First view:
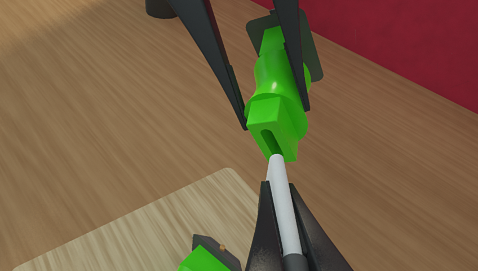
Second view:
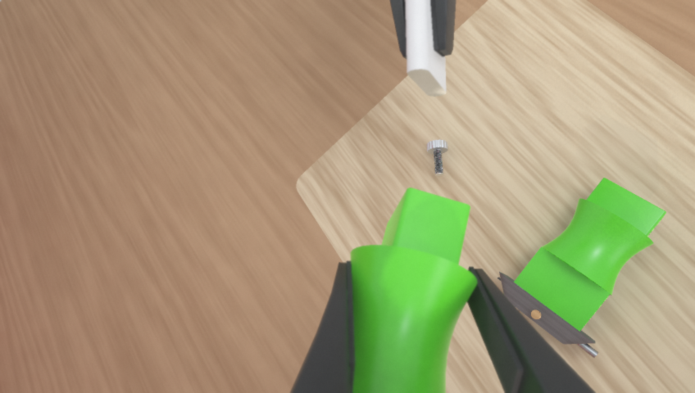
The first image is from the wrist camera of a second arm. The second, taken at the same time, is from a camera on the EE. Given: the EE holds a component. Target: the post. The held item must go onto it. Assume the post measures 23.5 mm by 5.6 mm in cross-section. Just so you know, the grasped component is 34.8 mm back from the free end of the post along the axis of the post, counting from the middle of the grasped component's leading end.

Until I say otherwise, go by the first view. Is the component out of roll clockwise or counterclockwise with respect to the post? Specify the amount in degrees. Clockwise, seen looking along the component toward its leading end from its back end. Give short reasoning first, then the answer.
Across its leading end, its midline runs from (257, 145) to (287, 142)
Matched to the post, that would run from (256, 141) to (288, 147)
So it's rolled about 27° clockwise
So: clockwise, 27 degrees

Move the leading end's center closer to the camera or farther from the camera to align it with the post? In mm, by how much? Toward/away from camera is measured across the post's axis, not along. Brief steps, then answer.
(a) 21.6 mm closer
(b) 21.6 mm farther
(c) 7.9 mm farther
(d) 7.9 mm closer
The first view: leading end at (272, 144), post at (273, 177)
The second view: leading end at (424, 215), post at (427, 83)
Let g be the gap along the axis, d the offset away from the first view's camera, and s the offset to the right in the first view
s ≈ 1.9 mm
In the first view it looks 16.6 mm out along the axis: 0.65 g - 0.76 d + 0.01 s = 16.6
In the second view it looks 35.5 mm out along the axis: 0.95 g + 0.32 d = 35.5
Solving: g = 34.7 mm, d = 7.9 mm
So: d

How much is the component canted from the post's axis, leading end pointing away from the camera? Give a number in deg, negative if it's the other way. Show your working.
Leading end at (272, 144)
50 mm back along its center line: (282, 78)
If it were straight, that would be at (265, 100)
The difference has a component of 20.7 px closer to the camera
At about 1.45 px/mm, that's 20.7 / 1.45 = 14.3 mm
Its back end leans asin(14.3 / 50) = 17° that way, so its leading end points farther from the camera
So: 17

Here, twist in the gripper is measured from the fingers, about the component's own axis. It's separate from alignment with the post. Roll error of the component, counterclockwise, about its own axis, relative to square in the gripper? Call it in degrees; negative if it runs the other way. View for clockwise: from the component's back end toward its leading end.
-1

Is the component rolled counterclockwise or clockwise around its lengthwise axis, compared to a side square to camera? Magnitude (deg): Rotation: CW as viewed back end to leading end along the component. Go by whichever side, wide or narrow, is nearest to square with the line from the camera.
clockwise, 24 degrees

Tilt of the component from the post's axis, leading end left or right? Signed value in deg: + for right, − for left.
-14

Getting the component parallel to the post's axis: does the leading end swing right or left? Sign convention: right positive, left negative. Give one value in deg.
14
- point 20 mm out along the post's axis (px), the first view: (269, 148)
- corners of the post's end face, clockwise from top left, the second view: (404, 71), (426, 67), (448, 94), (429, 97)
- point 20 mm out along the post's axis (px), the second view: (429, 157)
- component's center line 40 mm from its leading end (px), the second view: (388, 362)
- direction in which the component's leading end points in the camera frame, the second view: [0.28, -0.90, 0.33]
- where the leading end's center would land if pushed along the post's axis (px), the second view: (421, 93)
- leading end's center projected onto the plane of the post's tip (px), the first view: (279, 190)

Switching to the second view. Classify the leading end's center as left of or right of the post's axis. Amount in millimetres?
left, 1.9 mm

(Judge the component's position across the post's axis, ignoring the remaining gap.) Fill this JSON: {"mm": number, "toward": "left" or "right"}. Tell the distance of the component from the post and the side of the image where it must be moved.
{"mm": 1.9, "toward": "right"}

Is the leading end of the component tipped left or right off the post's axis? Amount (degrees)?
right, 14 degrees

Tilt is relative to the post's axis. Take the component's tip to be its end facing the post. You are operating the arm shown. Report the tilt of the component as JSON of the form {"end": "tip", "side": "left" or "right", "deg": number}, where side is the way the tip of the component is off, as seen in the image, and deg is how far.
{"end": "tip", "side": "right", "deg": 14}
